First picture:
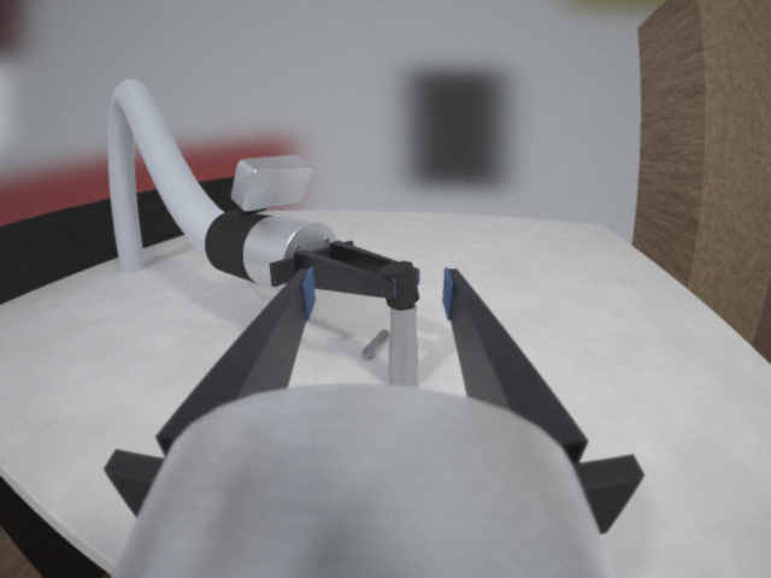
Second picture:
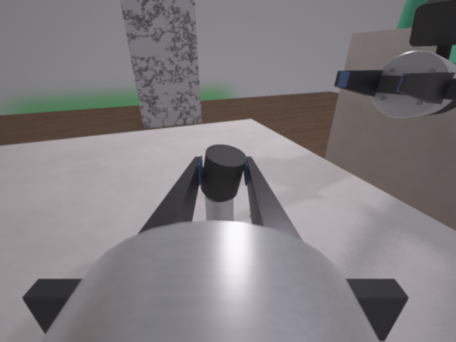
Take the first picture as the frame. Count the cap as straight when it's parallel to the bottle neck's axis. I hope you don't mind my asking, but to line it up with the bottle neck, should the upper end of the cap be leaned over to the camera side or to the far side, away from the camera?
Far side
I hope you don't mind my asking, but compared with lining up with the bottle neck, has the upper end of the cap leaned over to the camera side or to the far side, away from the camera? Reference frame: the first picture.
Camera side
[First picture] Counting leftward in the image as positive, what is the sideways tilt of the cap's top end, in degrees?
11.6°
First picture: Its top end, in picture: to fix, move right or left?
right
